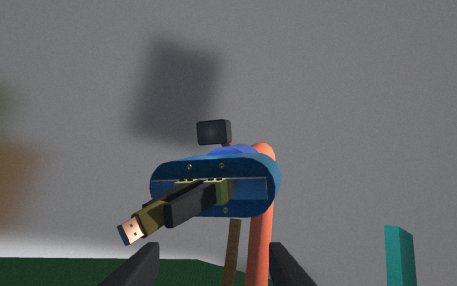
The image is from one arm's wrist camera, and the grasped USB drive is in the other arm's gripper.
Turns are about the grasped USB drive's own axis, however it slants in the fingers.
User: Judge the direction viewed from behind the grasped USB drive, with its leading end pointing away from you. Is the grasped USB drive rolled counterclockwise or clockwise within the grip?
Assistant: clockwise
